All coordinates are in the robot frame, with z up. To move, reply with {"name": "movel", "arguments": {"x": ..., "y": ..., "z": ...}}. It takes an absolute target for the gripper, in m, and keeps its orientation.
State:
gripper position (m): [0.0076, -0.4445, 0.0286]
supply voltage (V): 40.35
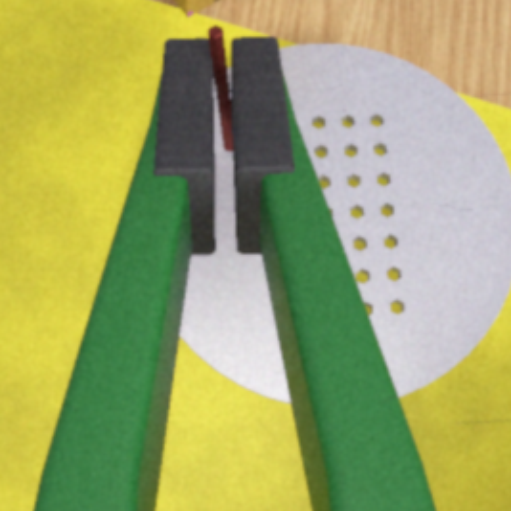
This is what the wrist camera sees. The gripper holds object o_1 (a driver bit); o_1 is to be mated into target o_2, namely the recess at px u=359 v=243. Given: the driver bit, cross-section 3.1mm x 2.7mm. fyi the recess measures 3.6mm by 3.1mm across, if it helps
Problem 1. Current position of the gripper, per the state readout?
[0.0076, -0.4445, 0.0286]
